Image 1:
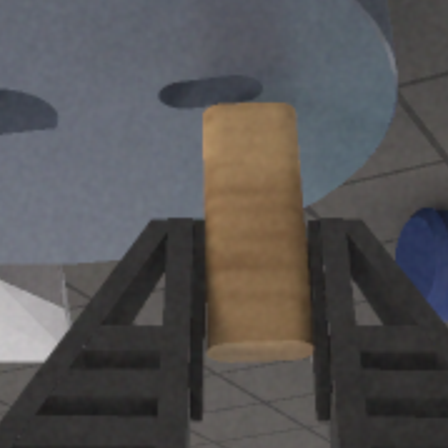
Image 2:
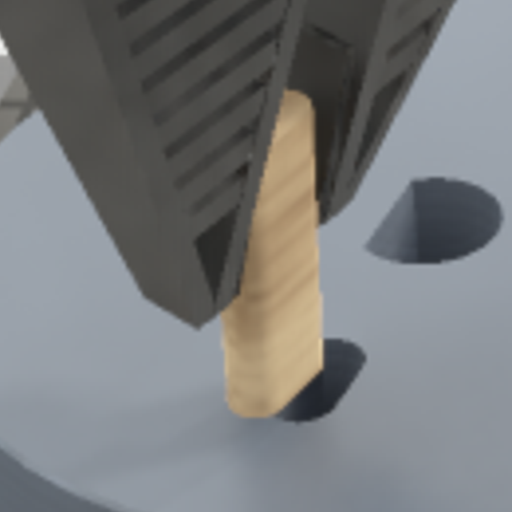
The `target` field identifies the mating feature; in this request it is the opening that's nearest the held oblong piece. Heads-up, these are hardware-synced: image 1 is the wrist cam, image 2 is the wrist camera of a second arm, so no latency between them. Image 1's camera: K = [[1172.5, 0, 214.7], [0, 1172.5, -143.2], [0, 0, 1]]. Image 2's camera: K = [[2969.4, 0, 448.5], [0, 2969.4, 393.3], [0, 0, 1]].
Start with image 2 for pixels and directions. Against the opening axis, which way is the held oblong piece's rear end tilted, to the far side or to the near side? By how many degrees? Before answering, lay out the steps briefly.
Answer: If it were straight, the held oblong piece would be seen about 53° from end-on
It's seen about 51° from end-on
Its rear end leans 53 - 51 = 2° to the near side, so its tip points to the far side
=> 2° to the near side

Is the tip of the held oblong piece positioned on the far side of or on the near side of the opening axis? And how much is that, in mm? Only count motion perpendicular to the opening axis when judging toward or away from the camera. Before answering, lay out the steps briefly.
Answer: Image 2: tip at [275, 381], opening at [315, 379]
Image 1: tip at [249, 114], opening at [210, 92]
Let g be the gap along the axis, d the offset away from image 2's camera, and s the offset to the right in image 2
s ≈ -3.3 mm
In image 2 it looks 0.3 mm out along the axis: 0.8 g + 0.61 d + 0.01 s = 0.3
In image 1 it looks 4.1 mm across the axis (right is positive): -0.78 d - 0.63 s = 4.1
Solving: g = 2.4 mm, d = -2.6 mm
=> 2.6 mm to the near side

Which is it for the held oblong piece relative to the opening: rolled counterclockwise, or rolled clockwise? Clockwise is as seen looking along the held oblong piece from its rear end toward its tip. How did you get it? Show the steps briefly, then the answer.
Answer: Across its tip, its midline runs from [251, 371] to [299, 391]
Matched to the opening, that would run from [249, 374] to [301, 388]
So it's rolled about 10° clockwise
=> Clockwise

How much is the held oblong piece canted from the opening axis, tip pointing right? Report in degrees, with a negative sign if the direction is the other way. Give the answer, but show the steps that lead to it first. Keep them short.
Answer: Tip at [275, 381]
20 mm back along its center line: [264, 180]
If it were straight, that would be at [249, 176]
The difference has a component of 14.5 px right
At about 12.99 px/mm, that's 14.5 / 12.99 = 1.1 mm
Its rear end leans asin(1.1 / 20) = 3° that way, so its tip points left
=> -3
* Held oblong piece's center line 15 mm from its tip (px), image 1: [255, 246]
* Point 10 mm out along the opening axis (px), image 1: [213, 178]
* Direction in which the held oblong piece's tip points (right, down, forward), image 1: [-0.02, -0.72, 0.69]
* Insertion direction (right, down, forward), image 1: [-0.03, -0.76, 0.64]
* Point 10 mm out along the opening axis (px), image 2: [304, 281]
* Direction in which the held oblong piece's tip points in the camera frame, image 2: [0.01, 0.77, 0.64]
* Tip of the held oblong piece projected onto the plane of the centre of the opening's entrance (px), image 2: [278, 404]
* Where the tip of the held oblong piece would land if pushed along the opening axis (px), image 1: [248, 95]

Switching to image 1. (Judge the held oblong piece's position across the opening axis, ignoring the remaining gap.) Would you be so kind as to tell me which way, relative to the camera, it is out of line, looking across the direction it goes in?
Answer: Away from the camera
